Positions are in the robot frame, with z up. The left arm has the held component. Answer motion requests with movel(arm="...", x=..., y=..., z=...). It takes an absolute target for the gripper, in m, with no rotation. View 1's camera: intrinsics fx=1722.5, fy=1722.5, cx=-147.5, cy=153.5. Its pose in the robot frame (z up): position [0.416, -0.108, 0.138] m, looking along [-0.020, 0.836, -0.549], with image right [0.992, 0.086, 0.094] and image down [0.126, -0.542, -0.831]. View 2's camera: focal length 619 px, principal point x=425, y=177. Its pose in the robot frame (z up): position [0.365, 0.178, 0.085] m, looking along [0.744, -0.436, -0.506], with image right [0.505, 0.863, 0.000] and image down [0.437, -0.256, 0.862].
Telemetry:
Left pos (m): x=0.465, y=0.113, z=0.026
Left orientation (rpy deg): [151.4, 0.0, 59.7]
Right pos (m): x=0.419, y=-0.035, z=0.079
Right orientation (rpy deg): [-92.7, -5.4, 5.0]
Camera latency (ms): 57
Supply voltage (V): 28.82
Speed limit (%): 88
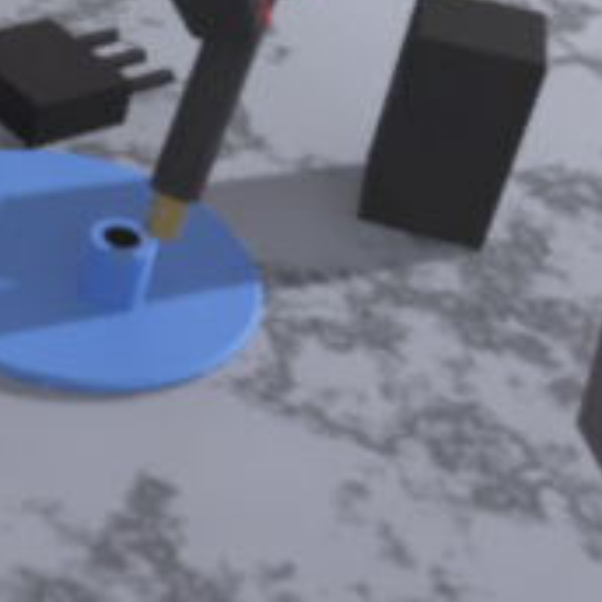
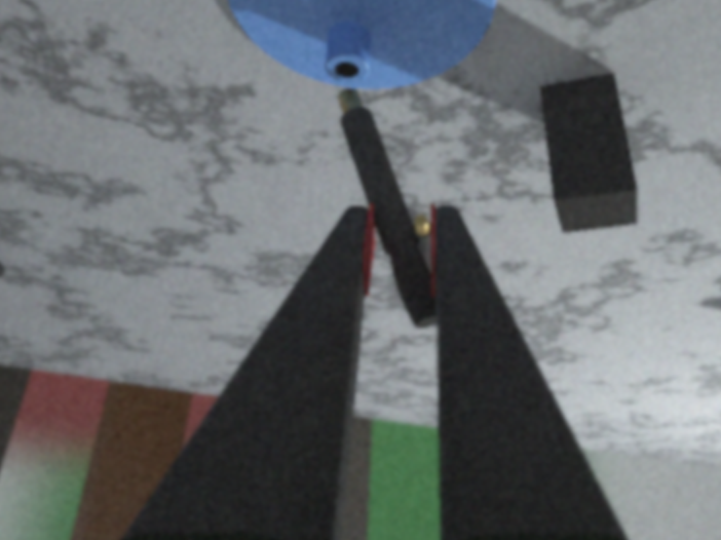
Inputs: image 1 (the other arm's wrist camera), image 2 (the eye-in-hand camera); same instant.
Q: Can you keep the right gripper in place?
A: movel(arm="right", x=0.419, y=-0.035, z=0.079)
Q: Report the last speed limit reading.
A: 88%
